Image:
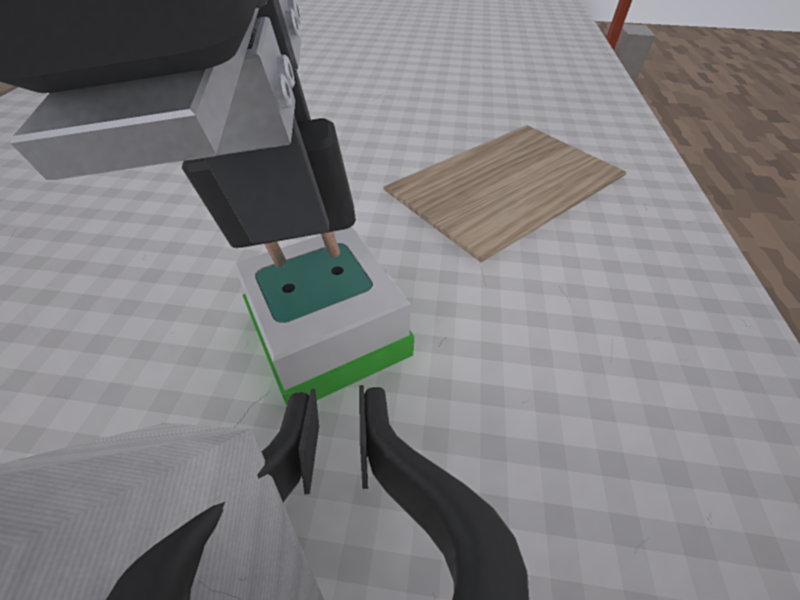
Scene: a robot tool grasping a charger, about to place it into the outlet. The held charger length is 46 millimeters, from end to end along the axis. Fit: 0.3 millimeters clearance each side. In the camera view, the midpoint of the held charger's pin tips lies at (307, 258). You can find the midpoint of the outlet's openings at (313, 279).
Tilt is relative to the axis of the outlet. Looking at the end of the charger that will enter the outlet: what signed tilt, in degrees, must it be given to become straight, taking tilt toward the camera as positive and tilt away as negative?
3°
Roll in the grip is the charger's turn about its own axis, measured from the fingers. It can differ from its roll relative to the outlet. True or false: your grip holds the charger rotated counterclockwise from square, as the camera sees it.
True
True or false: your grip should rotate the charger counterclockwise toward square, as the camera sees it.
False
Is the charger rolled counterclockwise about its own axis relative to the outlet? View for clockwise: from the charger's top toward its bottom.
No
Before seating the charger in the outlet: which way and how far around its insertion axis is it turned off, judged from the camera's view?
clockwise 21°
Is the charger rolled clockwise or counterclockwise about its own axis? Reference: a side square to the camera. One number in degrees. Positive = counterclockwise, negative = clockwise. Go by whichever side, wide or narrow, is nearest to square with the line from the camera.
-16
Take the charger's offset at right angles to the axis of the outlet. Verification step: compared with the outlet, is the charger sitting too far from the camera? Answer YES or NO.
YES
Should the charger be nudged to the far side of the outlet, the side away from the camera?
No
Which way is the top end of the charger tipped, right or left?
It's tipped left.
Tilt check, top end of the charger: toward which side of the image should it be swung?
Right
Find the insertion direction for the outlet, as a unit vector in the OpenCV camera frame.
[-0.01, 0.66, 0.75]
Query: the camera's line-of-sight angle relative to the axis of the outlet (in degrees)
45 degrees
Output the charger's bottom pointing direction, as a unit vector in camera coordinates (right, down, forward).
[0.10, 0.59, 0.80]
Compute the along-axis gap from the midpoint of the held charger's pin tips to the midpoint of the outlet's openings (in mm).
8.8 mm
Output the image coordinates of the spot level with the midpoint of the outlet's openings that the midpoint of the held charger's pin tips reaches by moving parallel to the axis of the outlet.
(311, 276)
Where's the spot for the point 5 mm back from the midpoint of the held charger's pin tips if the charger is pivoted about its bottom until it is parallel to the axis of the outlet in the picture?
(305, 247)
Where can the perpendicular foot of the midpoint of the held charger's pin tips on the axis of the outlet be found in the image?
(309, 261)
